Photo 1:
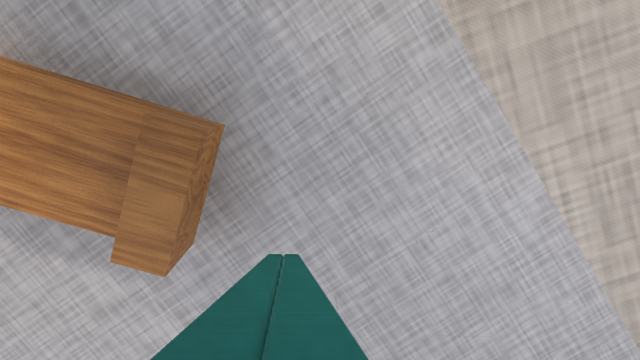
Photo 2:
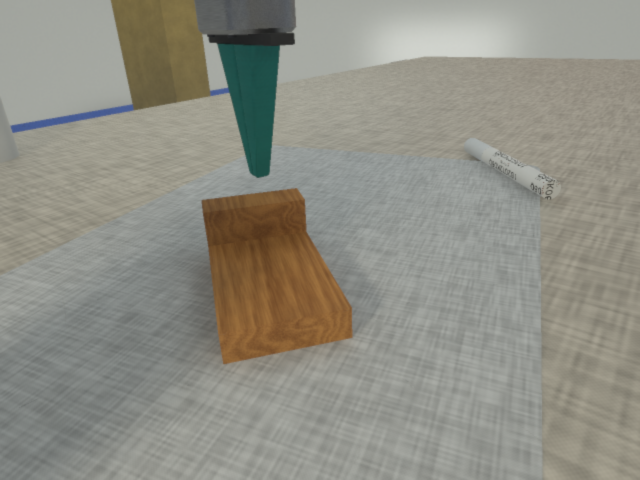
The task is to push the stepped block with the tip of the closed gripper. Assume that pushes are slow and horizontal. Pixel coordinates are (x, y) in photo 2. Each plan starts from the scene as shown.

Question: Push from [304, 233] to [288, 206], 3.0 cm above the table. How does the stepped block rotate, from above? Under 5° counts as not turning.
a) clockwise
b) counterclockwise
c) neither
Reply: b

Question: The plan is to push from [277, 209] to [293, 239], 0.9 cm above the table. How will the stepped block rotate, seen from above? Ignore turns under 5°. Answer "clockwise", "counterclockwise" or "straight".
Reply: clockwise

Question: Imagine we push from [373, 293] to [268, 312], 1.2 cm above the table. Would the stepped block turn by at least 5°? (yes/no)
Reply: yes

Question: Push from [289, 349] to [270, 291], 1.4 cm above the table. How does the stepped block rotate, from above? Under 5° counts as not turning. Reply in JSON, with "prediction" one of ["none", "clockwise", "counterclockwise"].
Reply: {"prediction": "none"}

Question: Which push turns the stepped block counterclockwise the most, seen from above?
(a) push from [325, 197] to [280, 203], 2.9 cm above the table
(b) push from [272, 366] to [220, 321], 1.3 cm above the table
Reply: (a)

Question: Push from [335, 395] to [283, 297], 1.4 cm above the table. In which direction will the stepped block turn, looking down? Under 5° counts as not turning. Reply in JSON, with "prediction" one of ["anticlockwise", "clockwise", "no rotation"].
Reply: {"prediction": "no rotation"}

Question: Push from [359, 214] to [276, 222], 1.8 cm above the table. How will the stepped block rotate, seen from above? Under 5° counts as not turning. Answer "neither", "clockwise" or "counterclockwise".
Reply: counterclockwise

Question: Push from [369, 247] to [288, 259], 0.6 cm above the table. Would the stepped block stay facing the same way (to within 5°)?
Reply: No.
